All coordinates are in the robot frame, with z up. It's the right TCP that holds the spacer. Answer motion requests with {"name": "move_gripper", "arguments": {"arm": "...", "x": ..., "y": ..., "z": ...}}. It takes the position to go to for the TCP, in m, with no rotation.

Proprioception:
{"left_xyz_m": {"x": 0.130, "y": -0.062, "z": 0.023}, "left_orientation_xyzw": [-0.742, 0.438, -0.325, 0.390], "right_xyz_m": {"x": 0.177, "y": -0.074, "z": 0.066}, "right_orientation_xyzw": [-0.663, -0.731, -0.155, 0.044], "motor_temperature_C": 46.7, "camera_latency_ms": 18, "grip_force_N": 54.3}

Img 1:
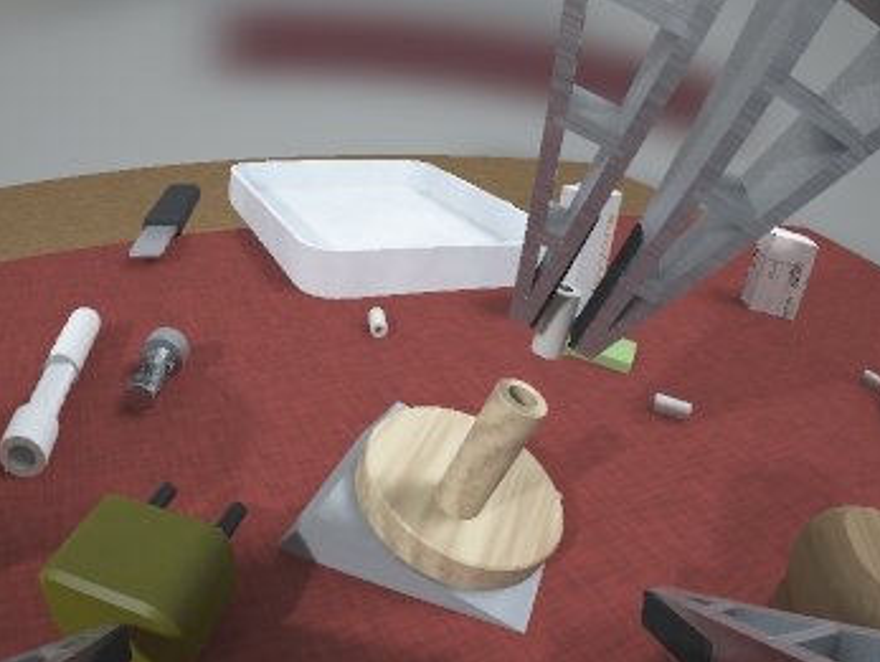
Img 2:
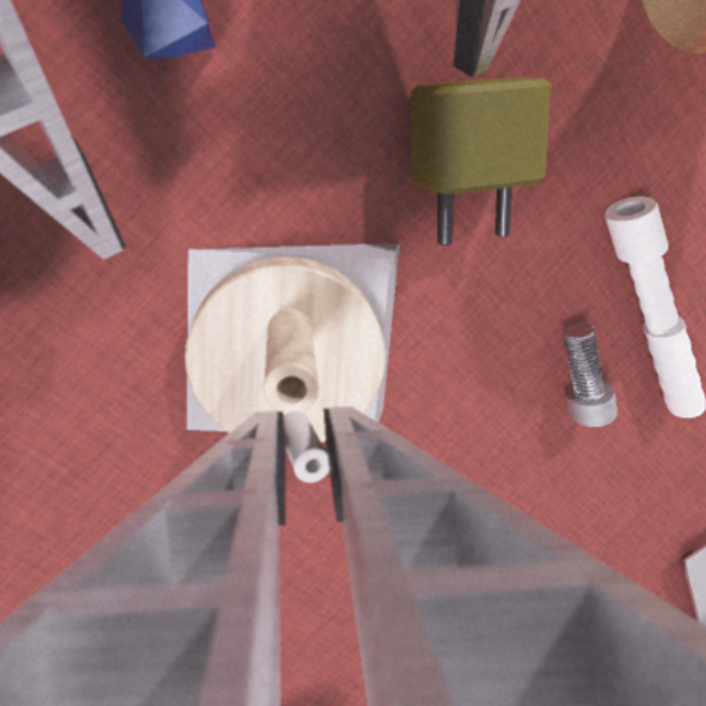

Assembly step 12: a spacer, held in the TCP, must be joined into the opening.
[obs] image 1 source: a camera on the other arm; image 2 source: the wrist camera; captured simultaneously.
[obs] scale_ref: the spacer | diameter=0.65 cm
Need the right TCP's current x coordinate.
0.177
